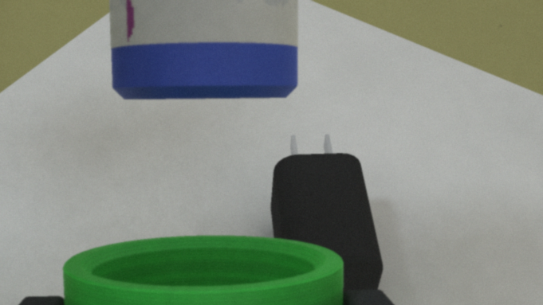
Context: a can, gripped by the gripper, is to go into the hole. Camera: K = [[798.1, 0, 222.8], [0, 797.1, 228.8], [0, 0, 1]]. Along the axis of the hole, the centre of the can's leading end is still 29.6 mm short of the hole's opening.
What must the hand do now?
It's lined up and straight, so slide it straight in.
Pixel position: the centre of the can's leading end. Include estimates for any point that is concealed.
(205, 98)
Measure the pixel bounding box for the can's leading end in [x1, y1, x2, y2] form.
[124, 97, 286, 99]
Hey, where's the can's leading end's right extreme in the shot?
(285, 97)
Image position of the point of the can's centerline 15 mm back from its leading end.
(204, 12)
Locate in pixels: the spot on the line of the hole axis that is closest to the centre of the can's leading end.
(200, 98)
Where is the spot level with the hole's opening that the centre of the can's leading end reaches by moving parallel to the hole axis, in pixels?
(208, 260)
